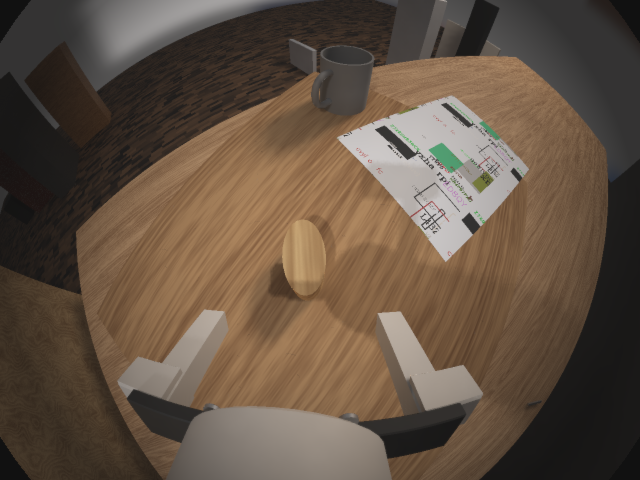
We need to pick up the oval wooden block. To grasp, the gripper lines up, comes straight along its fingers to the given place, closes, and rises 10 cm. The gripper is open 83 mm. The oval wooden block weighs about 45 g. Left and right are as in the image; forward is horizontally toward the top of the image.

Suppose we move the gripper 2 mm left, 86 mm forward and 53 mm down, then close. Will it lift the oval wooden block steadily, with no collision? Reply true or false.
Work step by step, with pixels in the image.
Open fingertips: (257, 221) and (352, 220)
Their height above the table: 44 mm
Way in: clear.
Between the pads: nothing. They close 3 mm short of it.
Answer: false
